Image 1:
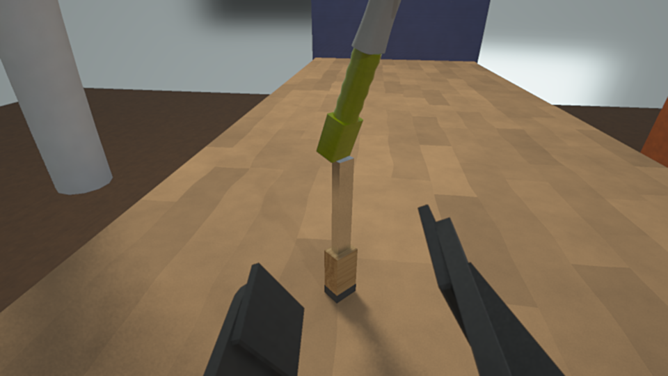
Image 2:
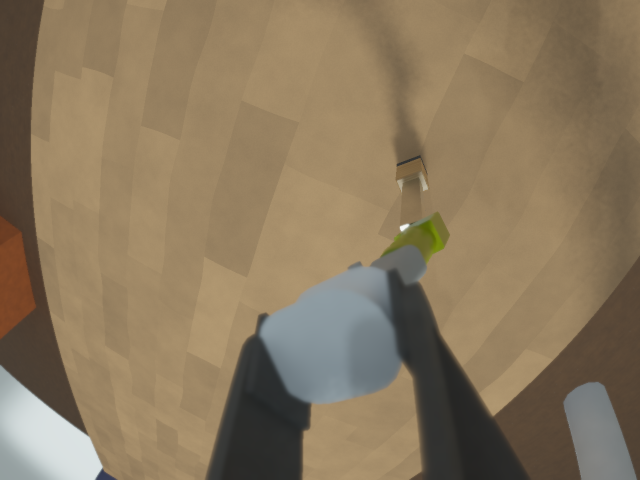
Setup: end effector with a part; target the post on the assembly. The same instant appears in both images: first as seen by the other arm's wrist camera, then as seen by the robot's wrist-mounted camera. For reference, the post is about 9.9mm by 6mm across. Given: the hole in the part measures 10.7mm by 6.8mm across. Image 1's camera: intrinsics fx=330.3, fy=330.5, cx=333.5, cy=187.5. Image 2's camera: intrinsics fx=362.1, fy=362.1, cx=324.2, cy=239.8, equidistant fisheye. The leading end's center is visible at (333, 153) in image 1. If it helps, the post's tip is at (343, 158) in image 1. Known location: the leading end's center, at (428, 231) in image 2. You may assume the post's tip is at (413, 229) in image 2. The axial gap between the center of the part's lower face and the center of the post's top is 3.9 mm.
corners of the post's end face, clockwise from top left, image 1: (332, 159), (346, 154), (354, 158), (339, 163)
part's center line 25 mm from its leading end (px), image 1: (348, 108)
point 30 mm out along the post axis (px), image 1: (344, 99)
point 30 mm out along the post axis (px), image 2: (413, 267)
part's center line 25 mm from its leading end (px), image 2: (416, 245)
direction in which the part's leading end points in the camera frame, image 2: [0.42, -0.21, 0.88]
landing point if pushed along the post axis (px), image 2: (427, 227)
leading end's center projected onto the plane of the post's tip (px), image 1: (333, 160)
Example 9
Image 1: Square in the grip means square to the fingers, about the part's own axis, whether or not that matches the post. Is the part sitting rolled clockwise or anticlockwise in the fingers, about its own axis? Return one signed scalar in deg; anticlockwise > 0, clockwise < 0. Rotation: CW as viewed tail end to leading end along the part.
6
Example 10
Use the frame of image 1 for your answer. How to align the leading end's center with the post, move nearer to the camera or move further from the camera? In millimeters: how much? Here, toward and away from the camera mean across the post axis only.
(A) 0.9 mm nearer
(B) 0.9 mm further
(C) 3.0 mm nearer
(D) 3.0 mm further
D
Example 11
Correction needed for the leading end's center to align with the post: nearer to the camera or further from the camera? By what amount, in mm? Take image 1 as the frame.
3.0 mm further
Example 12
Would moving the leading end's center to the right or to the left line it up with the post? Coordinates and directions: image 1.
right
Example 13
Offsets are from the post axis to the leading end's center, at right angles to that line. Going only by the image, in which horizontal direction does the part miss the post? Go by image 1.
Leftward
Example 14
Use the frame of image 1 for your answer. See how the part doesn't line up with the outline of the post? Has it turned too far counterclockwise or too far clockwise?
counterclockwise
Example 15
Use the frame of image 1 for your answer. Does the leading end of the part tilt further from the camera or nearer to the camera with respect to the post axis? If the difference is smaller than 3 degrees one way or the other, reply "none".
further
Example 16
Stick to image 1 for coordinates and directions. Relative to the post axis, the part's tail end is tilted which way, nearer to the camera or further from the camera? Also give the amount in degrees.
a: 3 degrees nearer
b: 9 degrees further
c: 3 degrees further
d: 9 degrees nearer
d
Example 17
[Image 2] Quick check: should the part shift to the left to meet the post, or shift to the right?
It should shift to the left.
